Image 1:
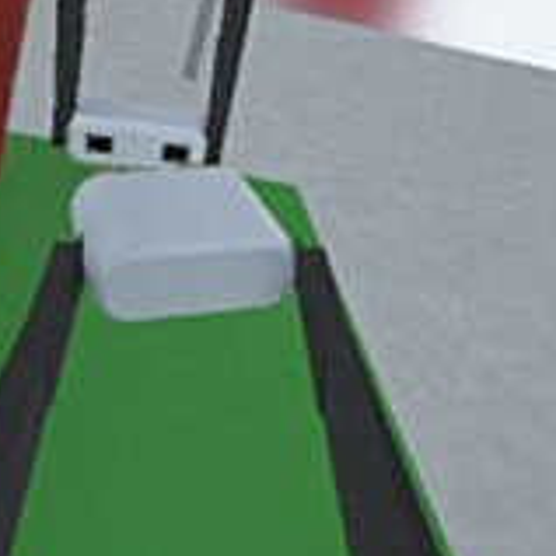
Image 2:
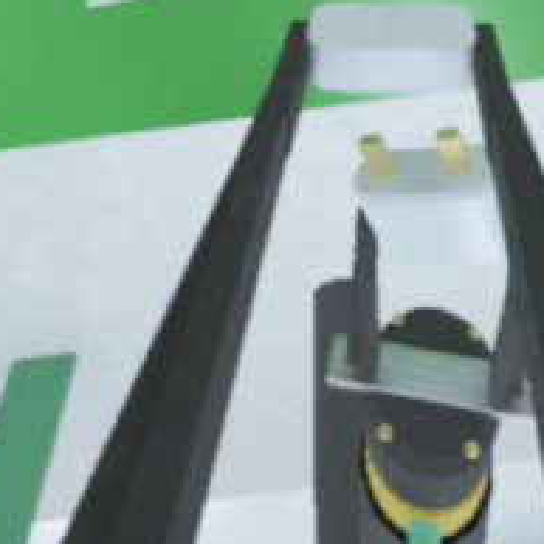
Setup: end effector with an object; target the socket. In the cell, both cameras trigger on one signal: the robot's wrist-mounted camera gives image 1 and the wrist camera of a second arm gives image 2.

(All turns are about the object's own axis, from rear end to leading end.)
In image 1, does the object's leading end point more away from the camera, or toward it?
Away
